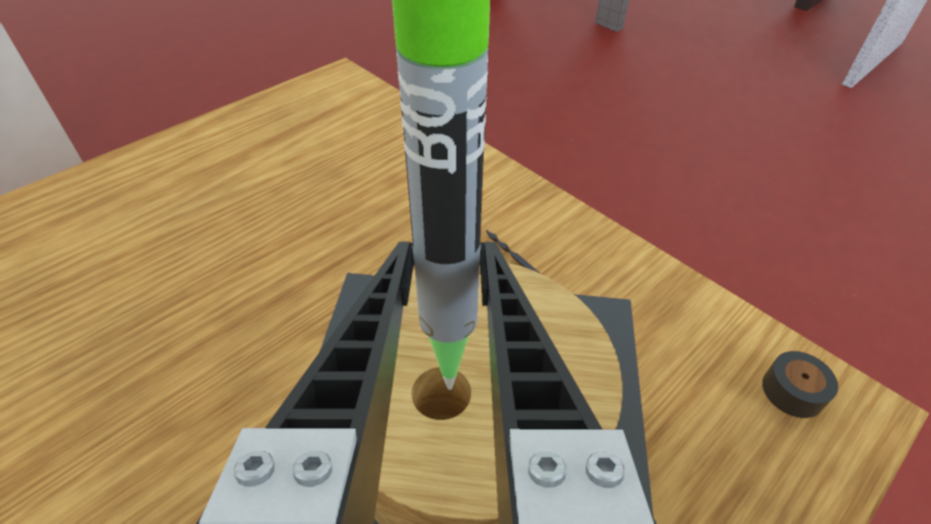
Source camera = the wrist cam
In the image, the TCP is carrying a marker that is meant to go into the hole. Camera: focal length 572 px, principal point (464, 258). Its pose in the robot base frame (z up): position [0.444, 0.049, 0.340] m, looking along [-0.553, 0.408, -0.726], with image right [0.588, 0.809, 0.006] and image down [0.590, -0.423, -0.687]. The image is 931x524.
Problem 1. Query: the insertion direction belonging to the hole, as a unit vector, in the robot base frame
[0.00, 0.00, -1.00]
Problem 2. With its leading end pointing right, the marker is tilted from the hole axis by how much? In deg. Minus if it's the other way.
0
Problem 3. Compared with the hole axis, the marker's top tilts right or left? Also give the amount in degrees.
0°
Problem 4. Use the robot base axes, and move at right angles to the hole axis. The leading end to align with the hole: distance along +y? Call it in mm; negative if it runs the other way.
-2.9
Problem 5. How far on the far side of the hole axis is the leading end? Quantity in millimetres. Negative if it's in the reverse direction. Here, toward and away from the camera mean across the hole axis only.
0.3
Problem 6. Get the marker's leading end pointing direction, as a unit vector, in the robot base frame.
[0.00, 0.00, -1.00]
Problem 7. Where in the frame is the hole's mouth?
(441, 392)
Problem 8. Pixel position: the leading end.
(449, 387)
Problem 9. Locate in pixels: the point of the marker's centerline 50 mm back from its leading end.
(447, 303)
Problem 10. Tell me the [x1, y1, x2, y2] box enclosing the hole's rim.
[411, 366, 471, 420]
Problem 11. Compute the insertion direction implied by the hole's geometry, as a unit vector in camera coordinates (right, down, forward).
[-0.01, 0.69, 0.73]
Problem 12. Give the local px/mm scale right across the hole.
2.6
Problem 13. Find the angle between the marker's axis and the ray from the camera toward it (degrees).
31°
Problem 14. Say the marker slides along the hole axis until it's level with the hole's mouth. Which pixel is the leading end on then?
(449, 391)
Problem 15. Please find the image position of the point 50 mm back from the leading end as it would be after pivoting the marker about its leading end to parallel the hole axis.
(447, 303)
